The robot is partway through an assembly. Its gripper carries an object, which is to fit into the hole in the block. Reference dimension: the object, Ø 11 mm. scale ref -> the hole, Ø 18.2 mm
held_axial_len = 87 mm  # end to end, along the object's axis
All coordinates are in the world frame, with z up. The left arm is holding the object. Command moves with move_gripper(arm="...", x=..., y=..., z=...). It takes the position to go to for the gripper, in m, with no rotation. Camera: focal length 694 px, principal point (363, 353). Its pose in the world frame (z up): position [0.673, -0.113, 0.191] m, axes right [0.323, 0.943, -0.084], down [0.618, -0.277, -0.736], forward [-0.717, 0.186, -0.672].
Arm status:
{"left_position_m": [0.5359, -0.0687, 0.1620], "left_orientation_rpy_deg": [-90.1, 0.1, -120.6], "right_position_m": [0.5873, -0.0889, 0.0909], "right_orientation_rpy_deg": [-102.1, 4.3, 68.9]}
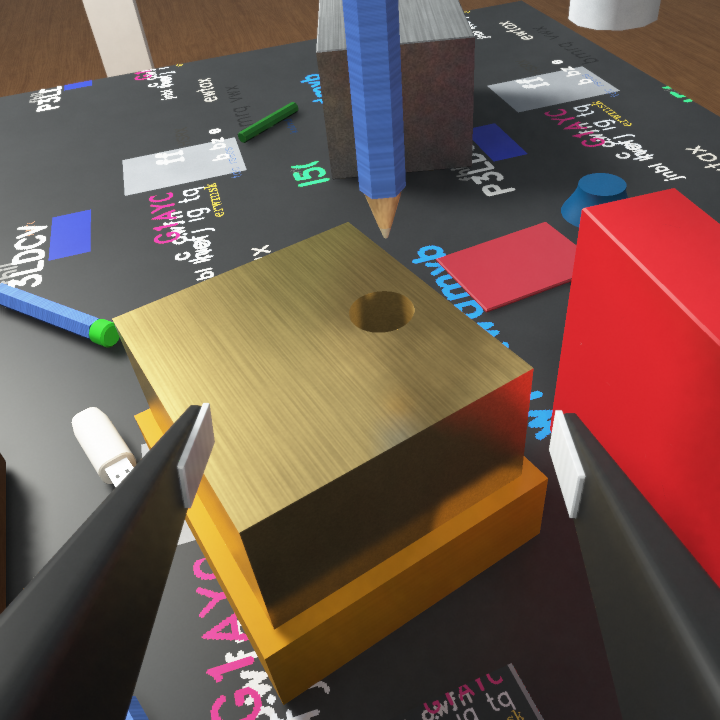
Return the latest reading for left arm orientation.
[-90.1, 0.1, -120.6]
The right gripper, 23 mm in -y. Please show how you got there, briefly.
Now at [0.5873, -0.0889, 0.0909]
Move by [0.0000, -0.0230, 0.0000]
x: 0.5873 + 0.0000 = 0.5873
y: -0.0889 - 0.0230 = -0.1119
z: 0.0909 + 0.0000 = 0.0909
=> move_gripper(arm="right", x=0.5873, y=-0.1119, z=0.0909)
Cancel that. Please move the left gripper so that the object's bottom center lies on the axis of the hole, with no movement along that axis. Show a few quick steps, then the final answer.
Now at [0.5359, -0.0687, 0.1620]
Move by [-0.0032, -0.0018, 0.0000]
x: 0.5359 - 0.0032 = 0.5327
y: -0.0687 - 0.0018 = -0.0705
z: 0.1620 + 0.0000 = 0.1620
=> move_gripper(arm="left", x=0.5327, y=-0.0705, z=0.1620)
